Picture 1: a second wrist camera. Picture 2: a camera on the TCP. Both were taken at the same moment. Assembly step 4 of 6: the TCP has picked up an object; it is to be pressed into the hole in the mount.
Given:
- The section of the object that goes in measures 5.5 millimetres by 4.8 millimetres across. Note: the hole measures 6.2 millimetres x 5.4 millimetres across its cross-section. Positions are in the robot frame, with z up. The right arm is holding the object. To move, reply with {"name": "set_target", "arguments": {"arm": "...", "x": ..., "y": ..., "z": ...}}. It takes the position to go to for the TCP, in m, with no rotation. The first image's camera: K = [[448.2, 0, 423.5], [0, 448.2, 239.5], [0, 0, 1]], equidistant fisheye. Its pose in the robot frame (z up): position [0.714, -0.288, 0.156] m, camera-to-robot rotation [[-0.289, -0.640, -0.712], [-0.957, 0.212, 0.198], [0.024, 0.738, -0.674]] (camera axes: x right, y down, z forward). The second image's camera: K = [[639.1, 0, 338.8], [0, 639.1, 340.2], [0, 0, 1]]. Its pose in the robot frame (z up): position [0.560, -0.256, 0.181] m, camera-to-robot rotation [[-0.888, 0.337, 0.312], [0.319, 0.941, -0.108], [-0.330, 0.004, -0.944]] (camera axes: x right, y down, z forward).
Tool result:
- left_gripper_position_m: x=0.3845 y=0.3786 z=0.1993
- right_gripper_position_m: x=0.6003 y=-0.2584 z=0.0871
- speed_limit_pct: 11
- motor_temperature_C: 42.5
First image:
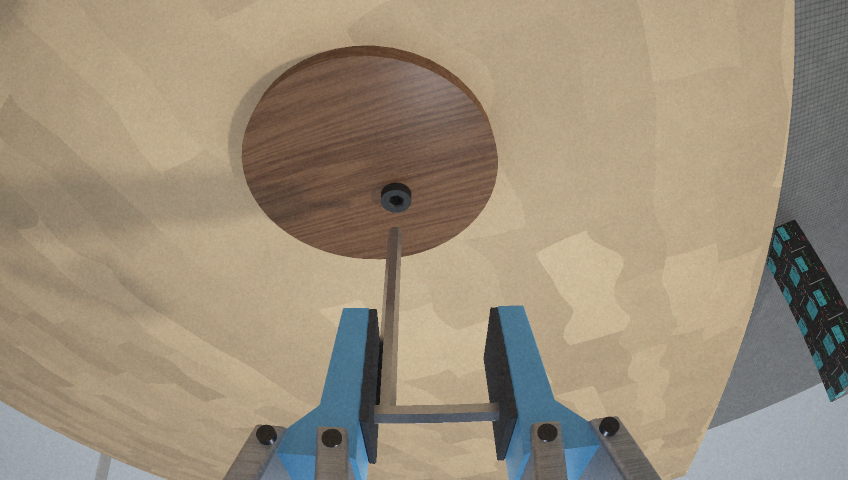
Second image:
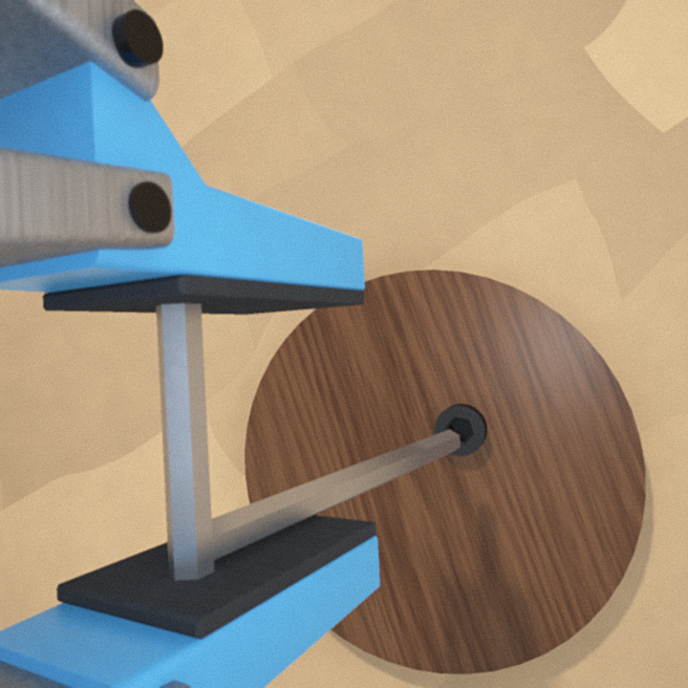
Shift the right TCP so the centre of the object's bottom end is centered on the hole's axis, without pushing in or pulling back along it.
{"name": "set_target", "arguments": {"arm": "right", "x": 0.6008, "y": -0.2586, "z": 0.0871}}
